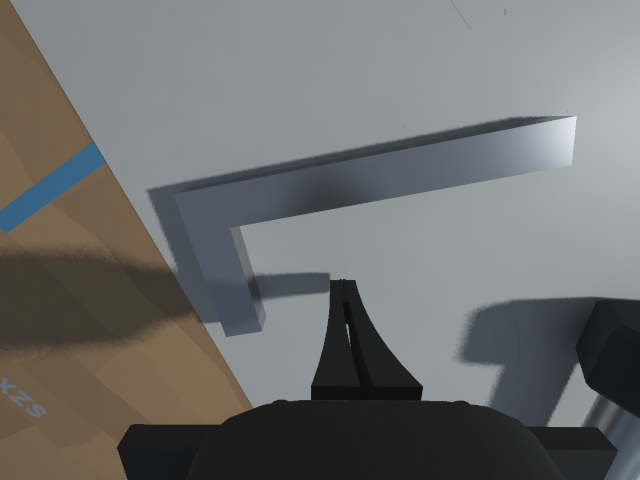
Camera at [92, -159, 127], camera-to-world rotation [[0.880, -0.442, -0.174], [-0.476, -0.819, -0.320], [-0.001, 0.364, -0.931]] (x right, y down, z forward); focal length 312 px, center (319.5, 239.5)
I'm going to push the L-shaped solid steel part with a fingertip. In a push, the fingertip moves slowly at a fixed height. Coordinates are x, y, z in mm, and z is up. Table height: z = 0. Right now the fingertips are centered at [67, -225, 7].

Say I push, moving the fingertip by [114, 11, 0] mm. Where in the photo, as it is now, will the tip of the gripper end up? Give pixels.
[609, 134]

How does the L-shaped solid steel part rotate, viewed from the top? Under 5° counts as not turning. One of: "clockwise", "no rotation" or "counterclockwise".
no rotation
